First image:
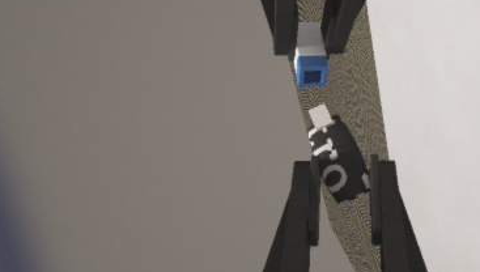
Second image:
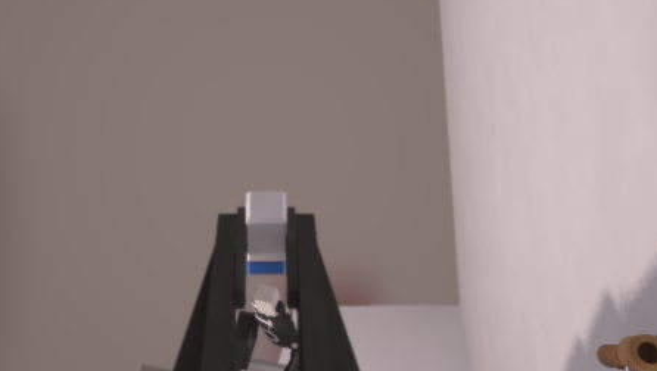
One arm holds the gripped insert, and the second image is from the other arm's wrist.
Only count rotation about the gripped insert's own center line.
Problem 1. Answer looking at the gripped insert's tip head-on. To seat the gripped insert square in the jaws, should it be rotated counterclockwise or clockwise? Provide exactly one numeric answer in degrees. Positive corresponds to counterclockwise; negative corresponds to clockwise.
13
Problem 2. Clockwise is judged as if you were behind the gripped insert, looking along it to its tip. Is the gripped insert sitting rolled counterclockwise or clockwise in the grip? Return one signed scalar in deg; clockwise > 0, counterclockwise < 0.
-13
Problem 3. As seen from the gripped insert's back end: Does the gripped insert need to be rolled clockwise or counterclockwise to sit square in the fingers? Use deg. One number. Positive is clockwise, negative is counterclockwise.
13
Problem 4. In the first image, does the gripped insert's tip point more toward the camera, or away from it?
Away
